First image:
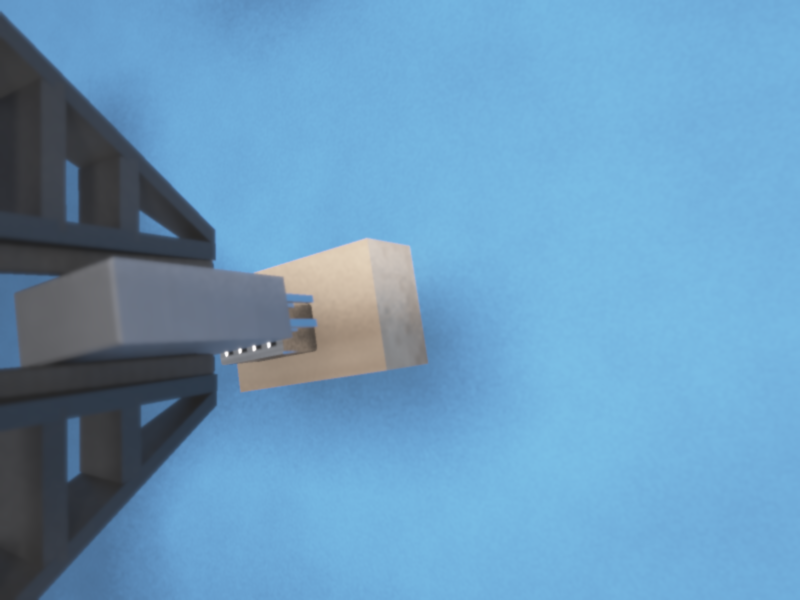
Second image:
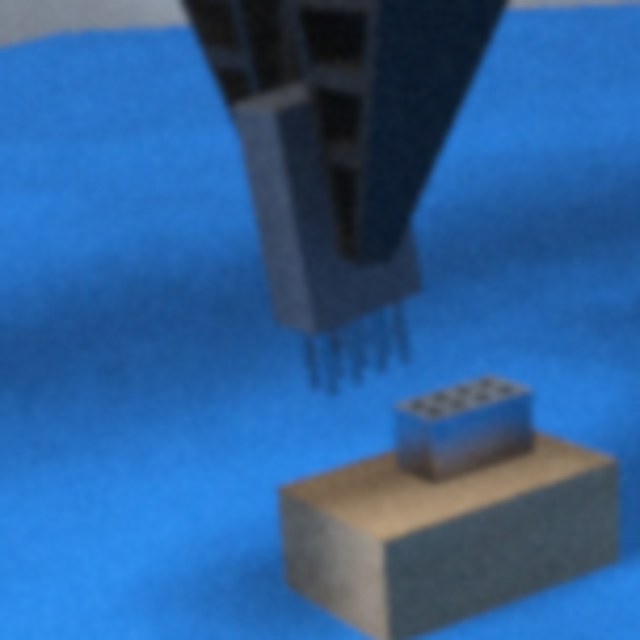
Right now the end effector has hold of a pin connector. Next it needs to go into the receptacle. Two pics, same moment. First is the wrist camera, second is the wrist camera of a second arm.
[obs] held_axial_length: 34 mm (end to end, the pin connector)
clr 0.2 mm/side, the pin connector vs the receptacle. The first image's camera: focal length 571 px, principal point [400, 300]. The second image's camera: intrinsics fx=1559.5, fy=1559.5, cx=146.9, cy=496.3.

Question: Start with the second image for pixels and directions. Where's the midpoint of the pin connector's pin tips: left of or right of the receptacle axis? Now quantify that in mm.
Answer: Left, 12 mm

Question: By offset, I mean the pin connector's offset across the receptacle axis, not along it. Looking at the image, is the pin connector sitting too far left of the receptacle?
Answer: Yes

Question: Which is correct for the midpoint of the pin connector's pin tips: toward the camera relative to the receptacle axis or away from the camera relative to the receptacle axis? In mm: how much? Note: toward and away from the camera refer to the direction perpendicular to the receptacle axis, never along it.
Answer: Toward, 9 mm

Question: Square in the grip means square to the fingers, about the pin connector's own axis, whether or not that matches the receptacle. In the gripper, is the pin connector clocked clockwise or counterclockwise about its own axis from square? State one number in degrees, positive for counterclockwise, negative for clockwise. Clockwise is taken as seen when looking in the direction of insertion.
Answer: 11

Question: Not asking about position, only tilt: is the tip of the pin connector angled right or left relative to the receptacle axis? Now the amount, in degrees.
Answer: Right, 5°

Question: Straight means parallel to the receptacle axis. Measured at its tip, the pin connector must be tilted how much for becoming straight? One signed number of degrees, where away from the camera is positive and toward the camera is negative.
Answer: -4°

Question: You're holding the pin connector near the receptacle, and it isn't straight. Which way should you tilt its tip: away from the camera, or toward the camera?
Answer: toward
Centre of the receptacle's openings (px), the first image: [248, 335]
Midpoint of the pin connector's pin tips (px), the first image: [283, 318]
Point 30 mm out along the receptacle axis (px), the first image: [68, 344]
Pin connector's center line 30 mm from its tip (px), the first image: [97, 316]
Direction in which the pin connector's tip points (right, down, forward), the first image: [0.44, 0.03, 0.90]
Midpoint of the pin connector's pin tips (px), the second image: [360, 375]
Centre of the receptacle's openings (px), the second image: [462, 396]
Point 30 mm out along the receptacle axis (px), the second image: [450, 148]
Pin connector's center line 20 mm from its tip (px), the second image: [331, 209]
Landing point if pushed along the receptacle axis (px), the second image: [364, 428]
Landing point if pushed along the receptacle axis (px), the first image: [312, 318]

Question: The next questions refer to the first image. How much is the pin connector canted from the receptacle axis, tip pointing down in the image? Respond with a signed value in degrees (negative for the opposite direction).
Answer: 1

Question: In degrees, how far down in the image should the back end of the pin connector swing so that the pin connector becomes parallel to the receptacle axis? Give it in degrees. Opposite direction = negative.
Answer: 1
